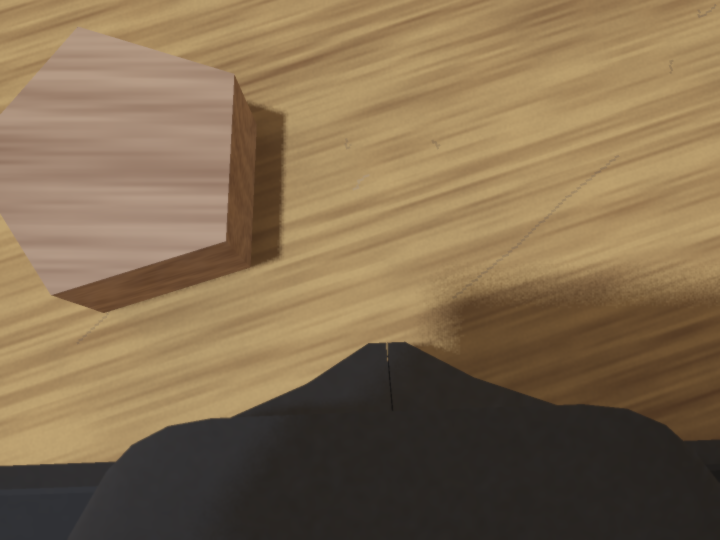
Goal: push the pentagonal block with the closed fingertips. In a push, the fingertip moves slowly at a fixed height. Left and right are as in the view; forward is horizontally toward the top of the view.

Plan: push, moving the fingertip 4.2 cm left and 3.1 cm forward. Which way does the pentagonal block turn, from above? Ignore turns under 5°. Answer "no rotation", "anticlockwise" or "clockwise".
no rotation
